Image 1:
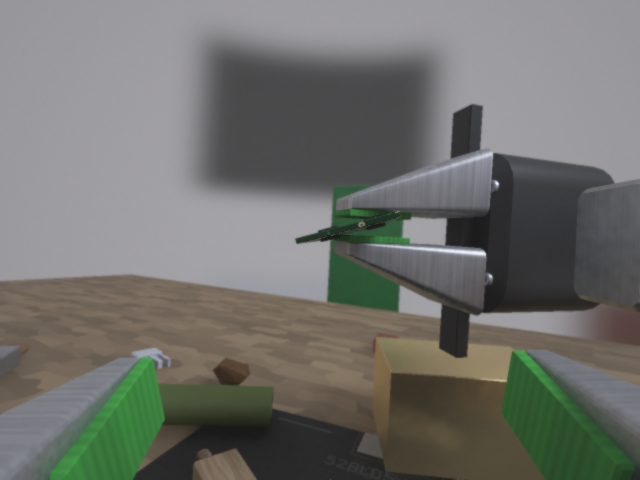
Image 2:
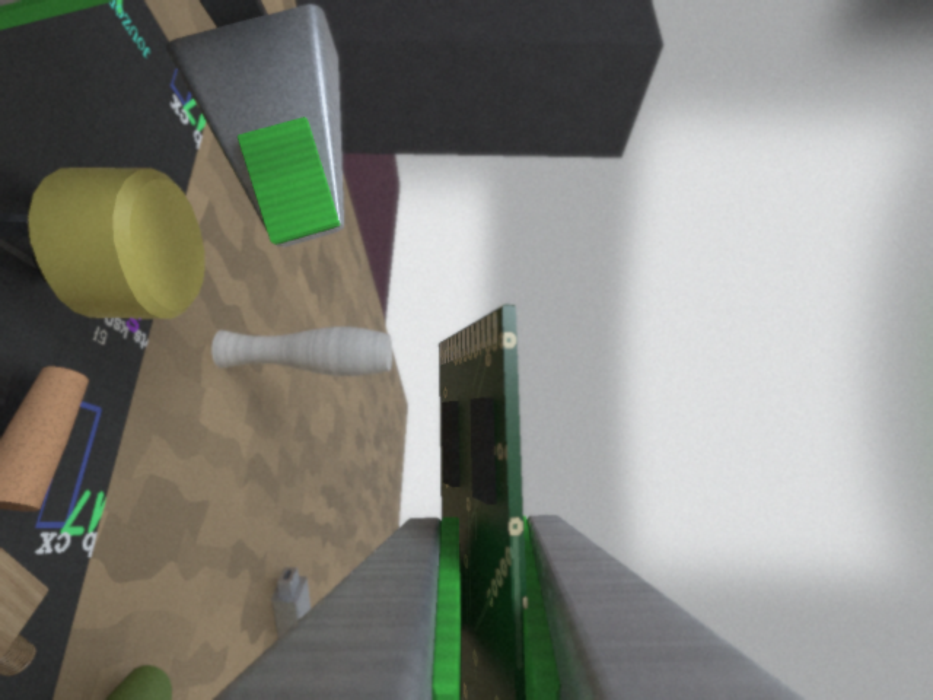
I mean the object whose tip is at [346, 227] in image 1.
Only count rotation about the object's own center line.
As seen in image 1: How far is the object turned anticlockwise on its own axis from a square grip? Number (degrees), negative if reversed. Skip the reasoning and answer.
17
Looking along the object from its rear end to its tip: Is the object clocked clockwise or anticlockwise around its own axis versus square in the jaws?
Clockwise
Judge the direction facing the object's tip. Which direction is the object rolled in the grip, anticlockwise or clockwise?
Anticlockwise
